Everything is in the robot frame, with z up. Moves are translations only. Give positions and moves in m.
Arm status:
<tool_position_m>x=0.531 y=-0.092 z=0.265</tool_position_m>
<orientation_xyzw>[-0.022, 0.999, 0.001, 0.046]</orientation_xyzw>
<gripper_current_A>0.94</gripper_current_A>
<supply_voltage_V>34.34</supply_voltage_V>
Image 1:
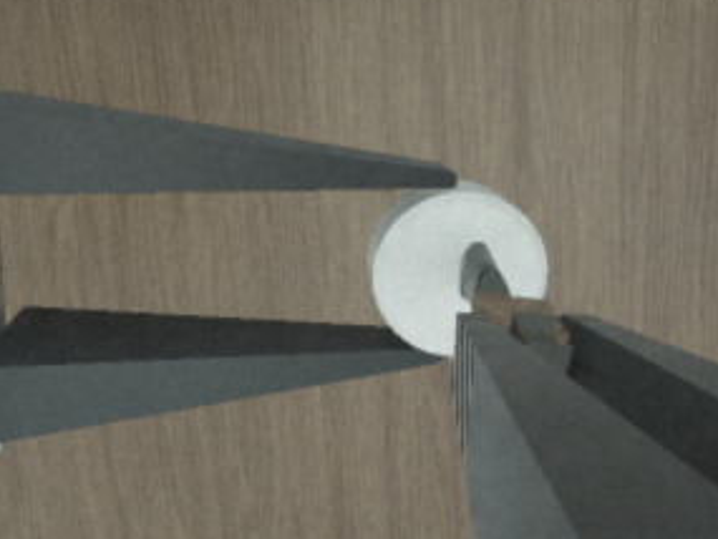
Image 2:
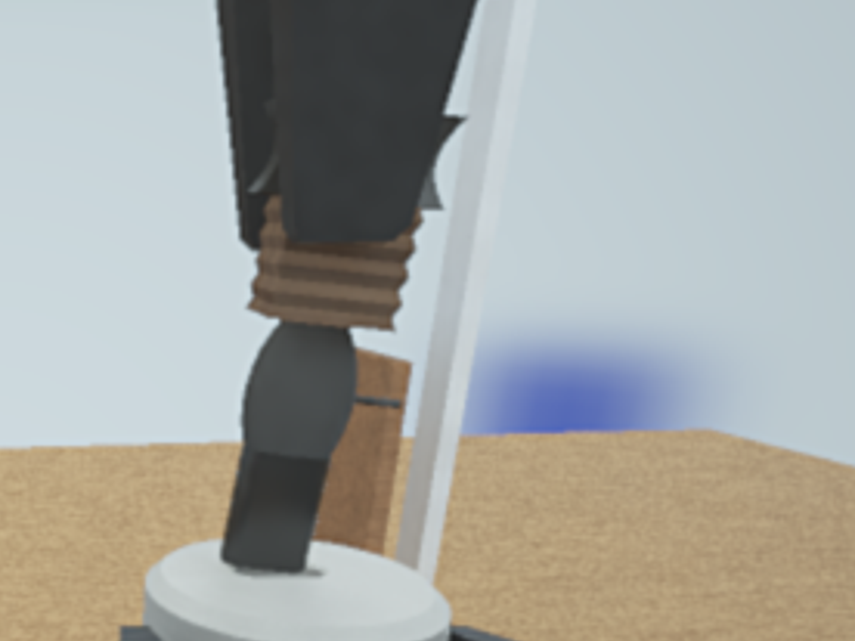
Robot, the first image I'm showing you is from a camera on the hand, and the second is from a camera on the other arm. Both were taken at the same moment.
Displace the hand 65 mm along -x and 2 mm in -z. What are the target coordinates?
x=0.466 y=-0.092 z=0.263
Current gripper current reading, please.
0.94 A
